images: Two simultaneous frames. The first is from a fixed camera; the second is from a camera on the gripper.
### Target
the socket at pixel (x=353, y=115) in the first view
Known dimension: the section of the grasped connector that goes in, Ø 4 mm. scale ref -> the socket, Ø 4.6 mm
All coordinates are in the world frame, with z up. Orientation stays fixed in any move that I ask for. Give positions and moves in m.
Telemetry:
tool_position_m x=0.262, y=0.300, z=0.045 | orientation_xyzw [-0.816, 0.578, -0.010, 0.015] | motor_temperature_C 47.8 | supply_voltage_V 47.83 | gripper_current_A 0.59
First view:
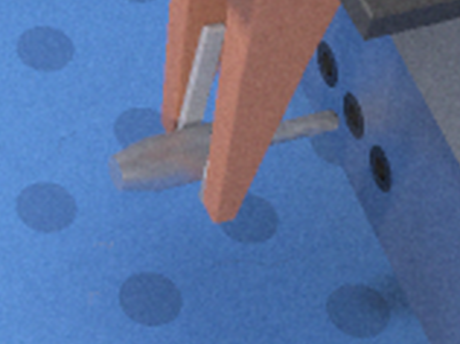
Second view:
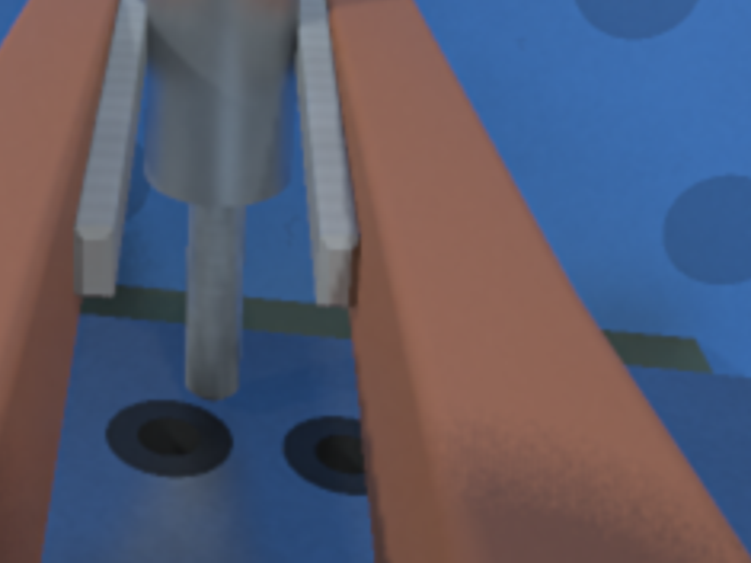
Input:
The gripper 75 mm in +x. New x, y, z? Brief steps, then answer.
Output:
Now at x=0.262, y=0.300, z=0.045
Move by x=0.075, y=0.000, z=0.000
x: 0.262 + 0.075 = 0.337
y: 0.300 + 0.000 = 0.300
z: 0.045 + 0.000 = 0.045
Answer: x=0.337, y=0.300, z=0.045
